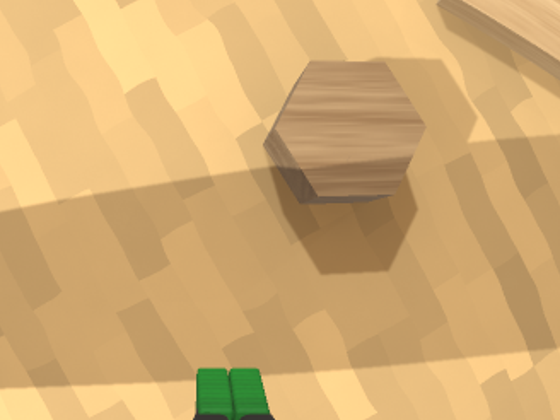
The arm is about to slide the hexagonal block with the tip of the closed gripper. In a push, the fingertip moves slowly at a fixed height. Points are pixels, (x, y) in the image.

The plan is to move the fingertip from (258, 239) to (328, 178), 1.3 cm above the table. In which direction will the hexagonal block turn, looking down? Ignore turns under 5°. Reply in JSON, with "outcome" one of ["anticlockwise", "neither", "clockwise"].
{"outcome": "anticlockwise"}
